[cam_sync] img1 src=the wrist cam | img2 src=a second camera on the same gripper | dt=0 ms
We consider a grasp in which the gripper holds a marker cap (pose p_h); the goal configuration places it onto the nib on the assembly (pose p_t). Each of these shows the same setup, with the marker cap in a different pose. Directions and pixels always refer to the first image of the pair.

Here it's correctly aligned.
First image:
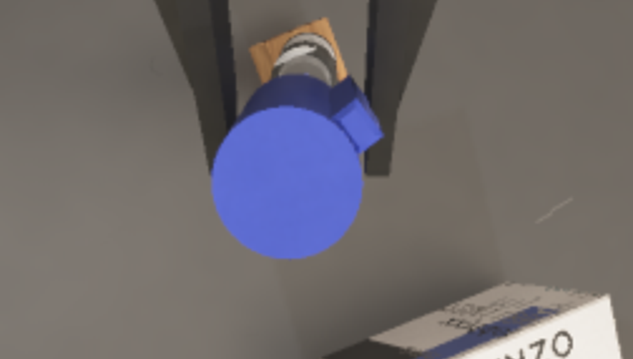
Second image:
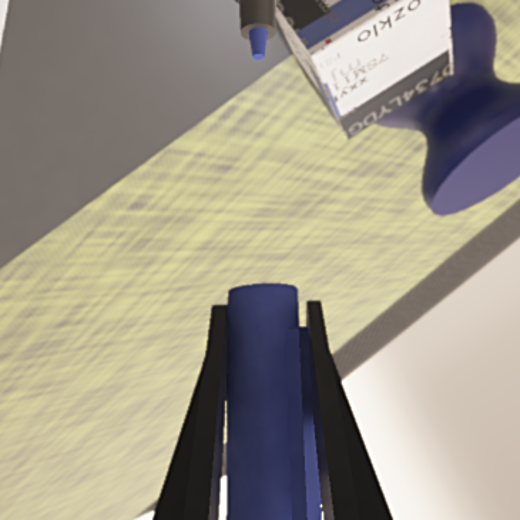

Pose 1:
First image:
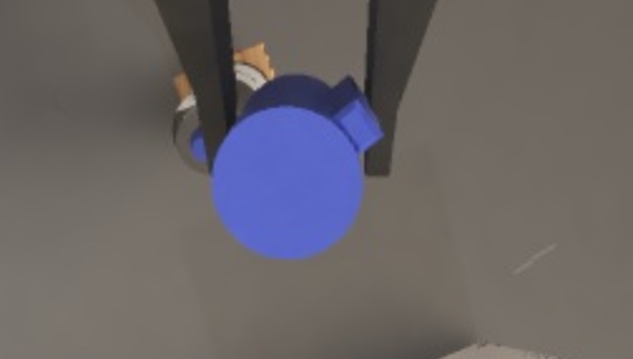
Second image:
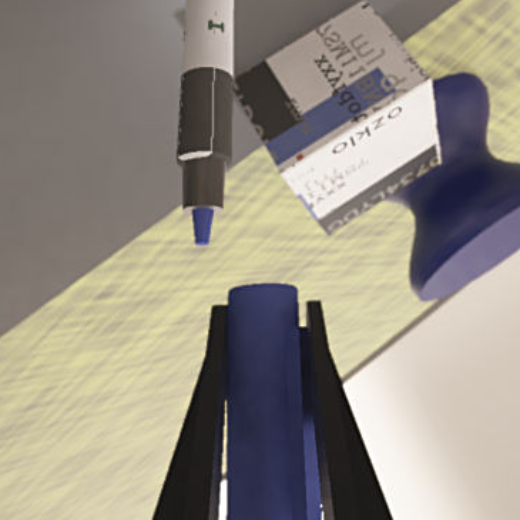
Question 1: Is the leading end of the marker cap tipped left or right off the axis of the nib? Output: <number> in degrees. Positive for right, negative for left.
0

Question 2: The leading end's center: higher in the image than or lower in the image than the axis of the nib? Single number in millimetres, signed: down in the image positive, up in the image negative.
-2.9

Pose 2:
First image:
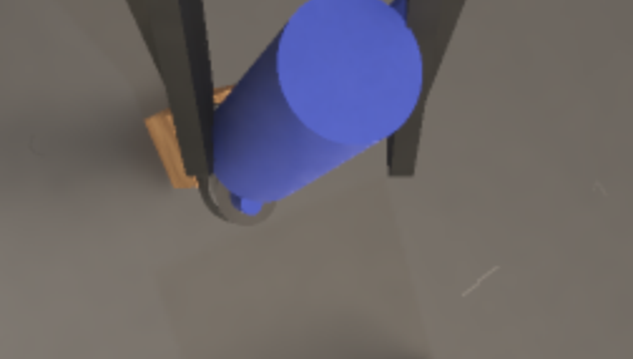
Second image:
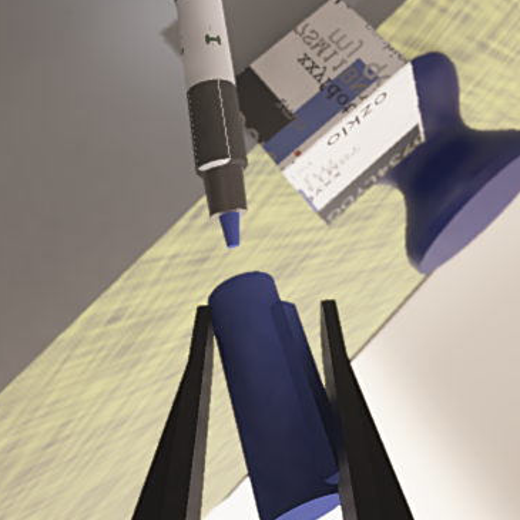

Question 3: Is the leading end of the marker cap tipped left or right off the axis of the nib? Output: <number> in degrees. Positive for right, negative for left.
-8

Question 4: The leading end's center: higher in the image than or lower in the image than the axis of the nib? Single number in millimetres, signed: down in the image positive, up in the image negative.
-7.8

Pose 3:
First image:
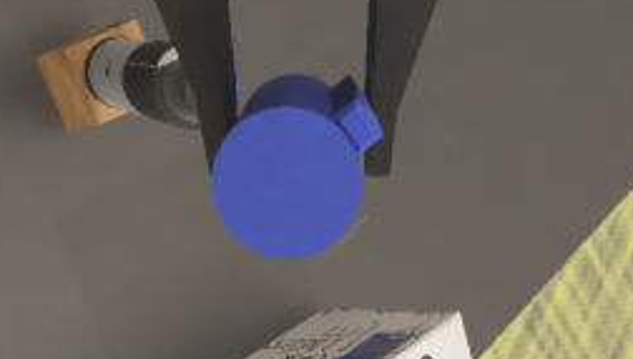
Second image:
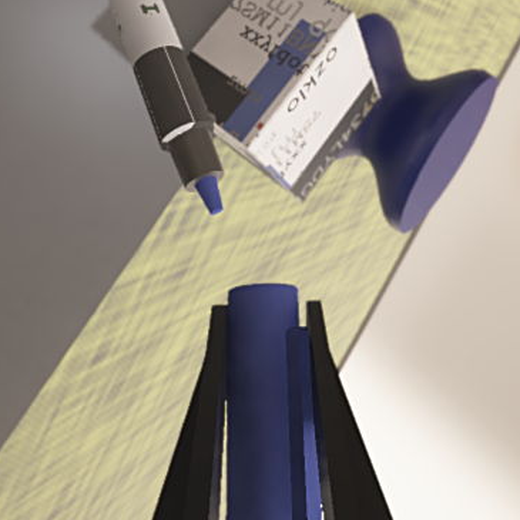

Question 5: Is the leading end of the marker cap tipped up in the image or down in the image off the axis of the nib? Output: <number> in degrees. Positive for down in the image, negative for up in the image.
-7

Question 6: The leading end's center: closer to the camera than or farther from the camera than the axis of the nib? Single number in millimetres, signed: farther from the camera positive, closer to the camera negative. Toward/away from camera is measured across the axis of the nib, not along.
3.2

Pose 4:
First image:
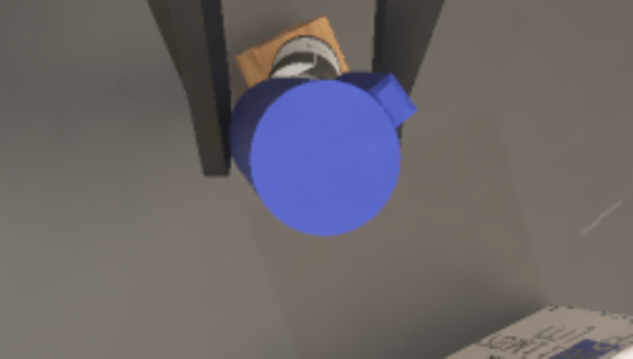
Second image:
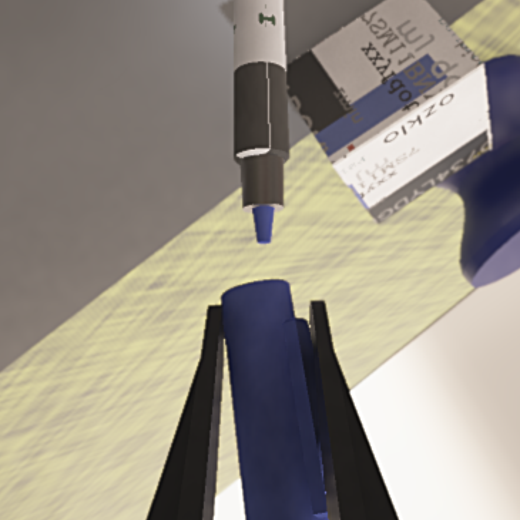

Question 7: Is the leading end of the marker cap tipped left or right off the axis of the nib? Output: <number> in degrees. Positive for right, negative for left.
-8

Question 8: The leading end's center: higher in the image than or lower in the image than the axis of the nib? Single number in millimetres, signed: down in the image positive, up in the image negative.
-0.1
